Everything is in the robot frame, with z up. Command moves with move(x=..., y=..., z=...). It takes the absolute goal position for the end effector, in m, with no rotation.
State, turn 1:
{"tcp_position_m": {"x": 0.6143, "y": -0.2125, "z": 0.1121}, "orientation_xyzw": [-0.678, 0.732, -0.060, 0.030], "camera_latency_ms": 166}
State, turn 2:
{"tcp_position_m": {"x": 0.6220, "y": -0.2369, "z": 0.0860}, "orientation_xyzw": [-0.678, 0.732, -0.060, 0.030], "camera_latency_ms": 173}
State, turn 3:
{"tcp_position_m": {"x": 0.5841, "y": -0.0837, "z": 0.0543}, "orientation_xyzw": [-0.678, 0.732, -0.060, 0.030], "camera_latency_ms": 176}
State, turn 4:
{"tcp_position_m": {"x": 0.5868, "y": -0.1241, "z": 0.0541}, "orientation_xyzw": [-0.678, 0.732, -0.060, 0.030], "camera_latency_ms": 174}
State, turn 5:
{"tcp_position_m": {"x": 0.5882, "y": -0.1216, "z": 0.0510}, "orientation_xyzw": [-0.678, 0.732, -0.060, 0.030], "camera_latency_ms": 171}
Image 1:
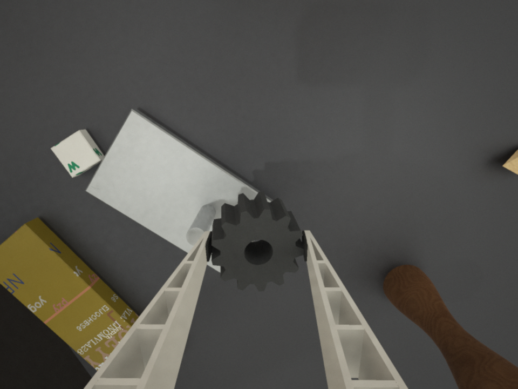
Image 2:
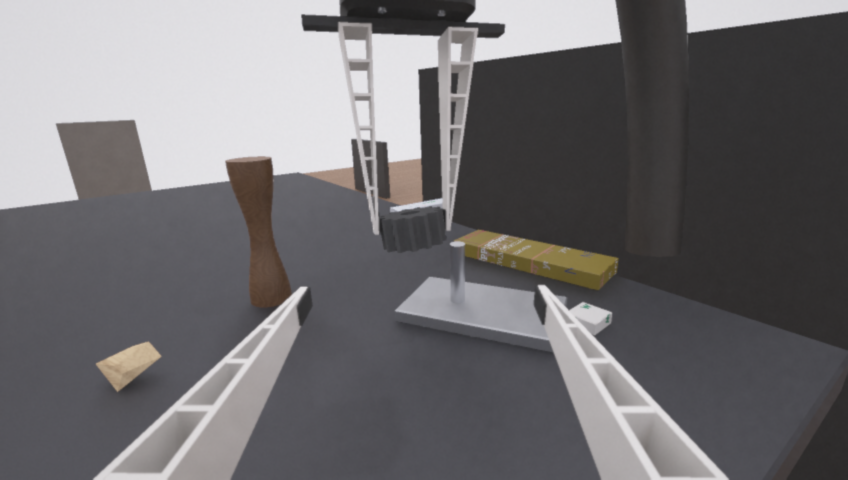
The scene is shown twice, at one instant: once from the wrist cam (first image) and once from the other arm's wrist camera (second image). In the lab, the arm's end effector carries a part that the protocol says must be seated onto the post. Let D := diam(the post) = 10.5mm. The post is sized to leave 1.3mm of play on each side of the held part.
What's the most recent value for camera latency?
171 ms
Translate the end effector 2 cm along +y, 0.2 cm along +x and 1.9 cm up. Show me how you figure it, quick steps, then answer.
Now at {"x": 0.5882, "y": -0.1216, "z": 0.0510}
Move by {"x": 0.0020, "y": 0.0200, "z": 0.0190}
x: 0.5882 + 0.0020 = 0.5902
y: -0.1216 + 0.0200 = -0.1016
z: 0.0510 + 0.0190 = 0.0700
Answer: move(x=0.5902, y=-0.1016, z=0.0700)
